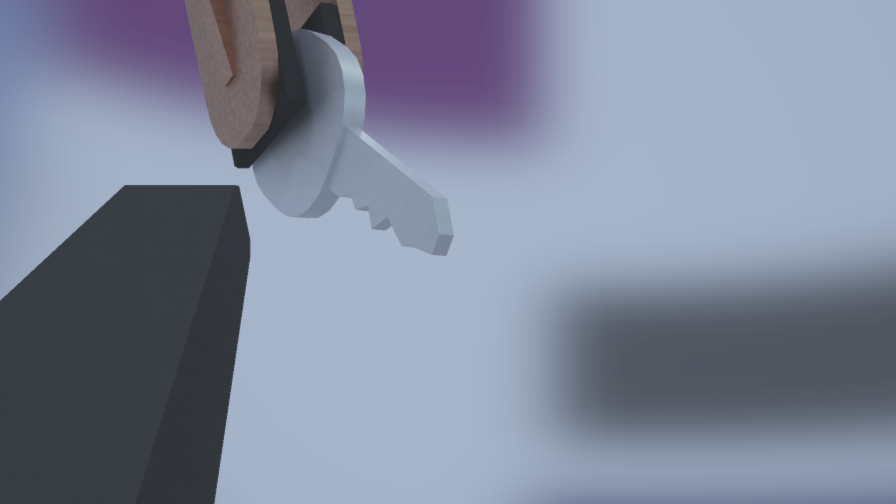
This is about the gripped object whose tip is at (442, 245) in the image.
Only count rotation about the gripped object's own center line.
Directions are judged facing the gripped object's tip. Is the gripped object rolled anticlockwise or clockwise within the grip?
Clockwise
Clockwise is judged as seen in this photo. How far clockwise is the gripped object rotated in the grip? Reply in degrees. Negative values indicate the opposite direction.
7
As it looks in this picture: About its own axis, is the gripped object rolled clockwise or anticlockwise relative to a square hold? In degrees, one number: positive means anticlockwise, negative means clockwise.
-7
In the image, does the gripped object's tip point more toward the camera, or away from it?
Toward
